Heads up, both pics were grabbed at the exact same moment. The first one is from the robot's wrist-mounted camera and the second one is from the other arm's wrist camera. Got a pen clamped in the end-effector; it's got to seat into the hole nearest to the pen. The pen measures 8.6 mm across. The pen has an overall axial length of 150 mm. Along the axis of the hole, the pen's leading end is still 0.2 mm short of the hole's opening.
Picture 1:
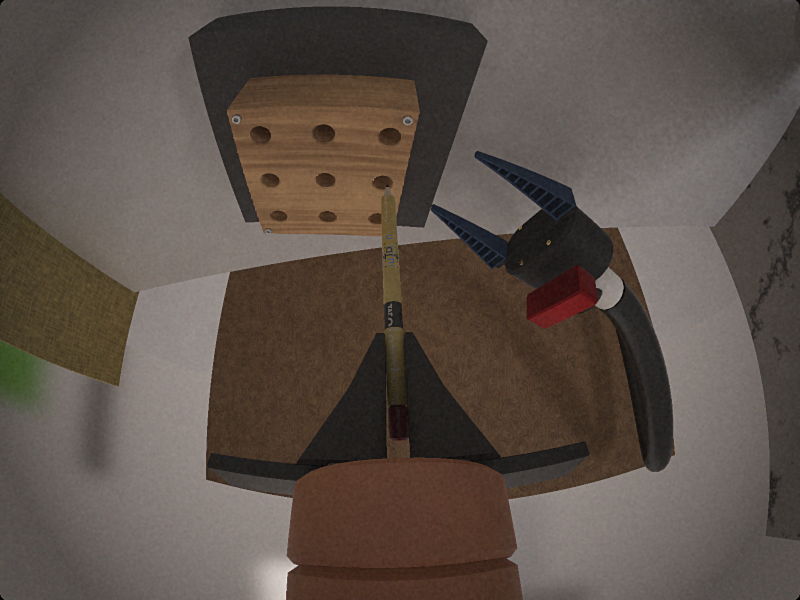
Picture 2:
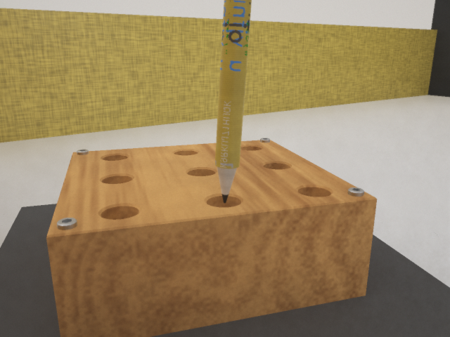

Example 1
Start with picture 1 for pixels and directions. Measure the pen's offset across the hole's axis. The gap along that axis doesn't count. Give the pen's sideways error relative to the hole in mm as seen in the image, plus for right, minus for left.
+3 mm

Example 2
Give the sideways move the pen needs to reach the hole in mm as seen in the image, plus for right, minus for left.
-3 mm

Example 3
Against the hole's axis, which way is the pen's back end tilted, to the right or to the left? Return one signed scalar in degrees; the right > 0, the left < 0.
1

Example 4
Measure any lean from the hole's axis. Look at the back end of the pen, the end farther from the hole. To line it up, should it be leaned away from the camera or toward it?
Away

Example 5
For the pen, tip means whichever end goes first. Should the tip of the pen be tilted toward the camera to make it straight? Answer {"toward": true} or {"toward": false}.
{"toward": true}

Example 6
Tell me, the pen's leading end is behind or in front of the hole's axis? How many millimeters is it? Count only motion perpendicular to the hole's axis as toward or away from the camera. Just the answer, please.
1 mm behind

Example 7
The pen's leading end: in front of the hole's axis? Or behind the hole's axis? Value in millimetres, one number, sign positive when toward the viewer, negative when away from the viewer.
-1

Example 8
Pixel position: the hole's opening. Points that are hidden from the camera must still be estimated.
[382, 183]

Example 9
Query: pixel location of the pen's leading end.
[387, 184]

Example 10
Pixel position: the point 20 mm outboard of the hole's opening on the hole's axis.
[382, 206]

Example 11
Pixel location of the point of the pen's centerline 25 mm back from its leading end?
[388, 211]

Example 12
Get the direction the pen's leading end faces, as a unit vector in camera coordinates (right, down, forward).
[-0.05, -0.88, 0.47]

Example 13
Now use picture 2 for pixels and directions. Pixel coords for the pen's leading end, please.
[224, 202]

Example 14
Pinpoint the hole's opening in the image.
[223, 200]

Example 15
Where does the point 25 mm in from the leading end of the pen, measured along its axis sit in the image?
[229, 134]

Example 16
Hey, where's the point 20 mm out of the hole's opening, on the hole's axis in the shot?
[223, 146]

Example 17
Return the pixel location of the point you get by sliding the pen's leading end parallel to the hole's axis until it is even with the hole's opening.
[224, 203]

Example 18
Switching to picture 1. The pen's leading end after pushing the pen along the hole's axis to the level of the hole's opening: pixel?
[387, 184]
